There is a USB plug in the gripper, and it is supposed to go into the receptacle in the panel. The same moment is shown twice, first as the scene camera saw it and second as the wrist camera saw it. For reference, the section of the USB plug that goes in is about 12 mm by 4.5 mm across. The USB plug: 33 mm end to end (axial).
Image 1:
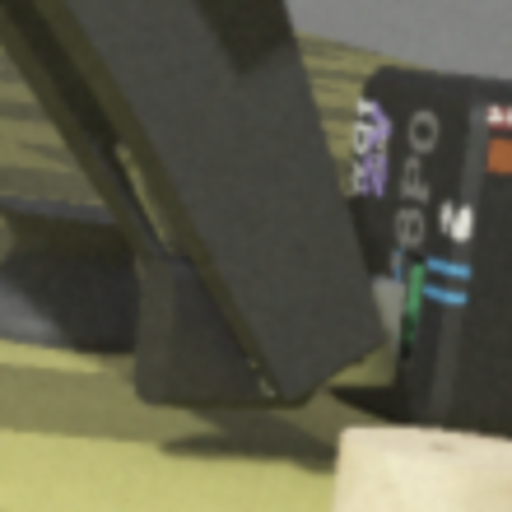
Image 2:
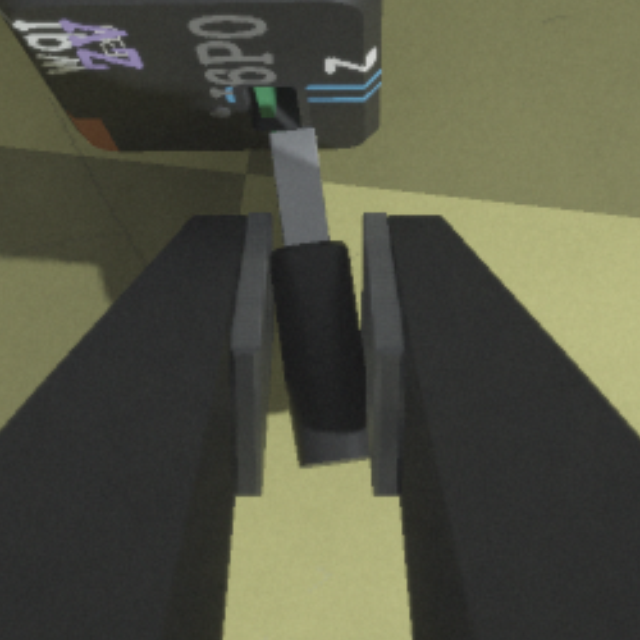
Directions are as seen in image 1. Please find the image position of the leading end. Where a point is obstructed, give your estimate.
[390, 330]
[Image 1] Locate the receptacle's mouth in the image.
[407, 306]
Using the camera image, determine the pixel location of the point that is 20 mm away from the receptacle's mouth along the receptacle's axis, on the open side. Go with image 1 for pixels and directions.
[256, 293]
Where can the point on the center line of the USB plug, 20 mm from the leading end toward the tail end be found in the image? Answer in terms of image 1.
[247, 331]
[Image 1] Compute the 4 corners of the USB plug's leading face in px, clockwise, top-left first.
[385, 276], [406, 284], [395, 384], [374, 375]
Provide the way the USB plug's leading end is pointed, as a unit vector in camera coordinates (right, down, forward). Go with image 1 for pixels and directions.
[0.83, 0.00, 0.55]
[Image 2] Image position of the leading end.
[292, 144]
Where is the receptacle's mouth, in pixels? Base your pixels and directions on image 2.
[273, 109]
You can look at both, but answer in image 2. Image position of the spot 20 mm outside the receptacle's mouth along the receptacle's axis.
[271, 303]
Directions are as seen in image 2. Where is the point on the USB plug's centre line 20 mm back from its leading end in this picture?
[318, 336]
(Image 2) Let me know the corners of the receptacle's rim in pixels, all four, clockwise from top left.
[241, 87], [295, 86], [302, 129], [253, 130]
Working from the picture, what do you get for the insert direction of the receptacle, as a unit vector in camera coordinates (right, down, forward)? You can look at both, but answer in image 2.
[0.00, -0.97, 0.24]
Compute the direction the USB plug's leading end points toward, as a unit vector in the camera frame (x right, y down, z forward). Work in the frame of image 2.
[-0.14, -0.98, 0.18]
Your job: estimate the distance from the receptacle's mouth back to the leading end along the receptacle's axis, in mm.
3
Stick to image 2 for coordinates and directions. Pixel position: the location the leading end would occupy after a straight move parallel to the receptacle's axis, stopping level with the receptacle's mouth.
[292, 118]
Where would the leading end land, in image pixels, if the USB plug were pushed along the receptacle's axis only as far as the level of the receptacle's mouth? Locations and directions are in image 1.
[411, 332]
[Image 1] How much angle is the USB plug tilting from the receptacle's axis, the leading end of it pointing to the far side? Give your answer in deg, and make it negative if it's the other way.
7
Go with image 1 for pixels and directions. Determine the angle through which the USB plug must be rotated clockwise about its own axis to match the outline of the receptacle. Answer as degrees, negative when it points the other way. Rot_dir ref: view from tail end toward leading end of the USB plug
-2
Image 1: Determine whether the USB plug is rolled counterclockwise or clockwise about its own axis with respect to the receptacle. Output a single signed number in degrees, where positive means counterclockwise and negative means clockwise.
-2
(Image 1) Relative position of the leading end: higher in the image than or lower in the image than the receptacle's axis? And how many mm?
3 mm lower
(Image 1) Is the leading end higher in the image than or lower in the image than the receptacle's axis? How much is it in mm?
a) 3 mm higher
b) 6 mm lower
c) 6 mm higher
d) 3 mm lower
d
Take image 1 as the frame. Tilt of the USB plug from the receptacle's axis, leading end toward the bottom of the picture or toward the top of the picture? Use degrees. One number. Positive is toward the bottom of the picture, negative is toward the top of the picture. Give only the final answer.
-5
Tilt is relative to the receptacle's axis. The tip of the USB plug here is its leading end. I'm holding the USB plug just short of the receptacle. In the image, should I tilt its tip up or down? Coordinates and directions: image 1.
Down
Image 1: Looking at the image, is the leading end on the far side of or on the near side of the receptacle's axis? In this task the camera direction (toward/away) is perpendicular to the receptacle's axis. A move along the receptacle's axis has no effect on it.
Near side
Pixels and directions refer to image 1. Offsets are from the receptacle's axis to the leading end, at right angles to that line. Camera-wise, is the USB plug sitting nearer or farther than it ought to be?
nearer
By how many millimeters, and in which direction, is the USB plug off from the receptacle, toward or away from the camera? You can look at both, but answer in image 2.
3 mm away from the camera
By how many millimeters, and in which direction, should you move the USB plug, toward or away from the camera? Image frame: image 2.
3 mm toward the camera
